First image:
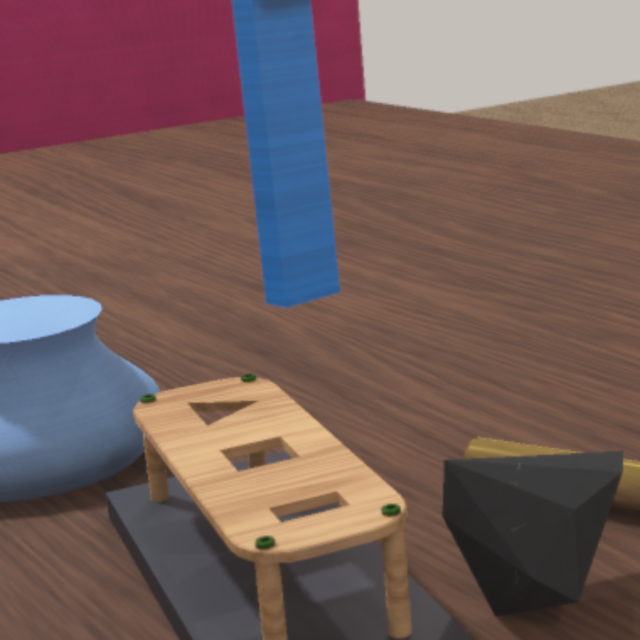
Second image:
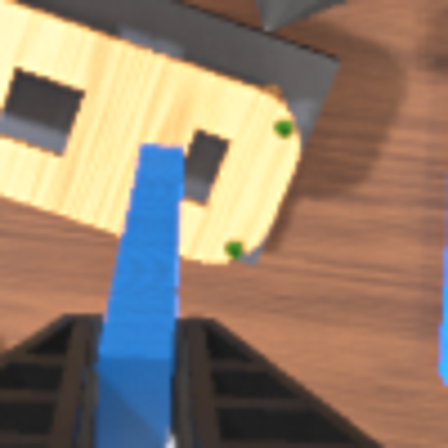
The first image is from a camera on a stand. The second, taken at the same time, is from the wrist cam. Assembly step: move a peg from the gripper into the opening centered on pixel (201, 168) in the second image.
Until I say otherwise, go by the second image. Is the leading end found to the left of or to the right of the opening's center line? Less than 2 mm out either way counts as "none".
Left
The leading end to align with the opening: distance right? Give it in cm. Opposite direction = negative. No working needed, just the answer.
0.78
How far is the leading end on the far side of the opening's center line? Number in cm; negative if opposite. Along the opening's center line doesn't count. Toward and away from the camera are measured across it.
-1.11
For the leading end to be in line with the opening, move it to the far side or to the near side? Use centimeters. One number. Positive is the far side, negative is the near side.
1.11
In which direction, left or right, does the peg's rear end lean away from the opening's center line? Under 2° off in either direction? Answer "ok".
Left
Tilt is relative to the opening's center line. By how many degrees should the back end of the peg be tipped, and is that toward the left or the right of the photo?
2°, toward the right.
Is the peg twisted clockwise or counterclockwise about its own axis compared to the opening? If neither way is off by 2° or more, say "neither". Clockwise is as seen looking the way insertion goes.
Counterclockwise
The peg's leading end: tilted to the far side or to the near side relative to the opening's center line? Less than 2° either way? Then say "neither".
neither
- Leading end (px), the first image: (303, 298)
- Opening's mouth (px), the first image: (309, 506)
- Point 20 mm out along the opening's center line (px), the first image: (301, 420)
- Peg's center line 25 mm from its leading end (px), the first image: (291, 186)
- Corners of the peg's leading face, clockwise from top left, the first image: (266, 303), (319, 288), (340, 292), (286, 308)
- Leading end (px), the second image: (160, 187)
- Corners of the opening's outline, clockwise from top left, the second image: (195, 127), (234, 140), (207, 209), (168, 196)
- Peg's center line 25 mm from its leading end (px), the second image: (154, 238)
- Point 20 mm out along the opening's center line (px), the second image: (205, 200)
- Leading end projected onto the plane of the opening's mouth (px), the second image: (159, 120)
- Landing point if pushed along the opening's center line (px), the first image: (320, 480)
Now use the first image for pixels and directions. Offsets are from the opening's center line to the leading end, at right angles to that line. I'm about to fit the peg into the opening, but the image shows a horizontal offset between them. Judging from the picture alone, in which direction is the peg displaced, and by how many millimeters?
Right, 2.8 mm.
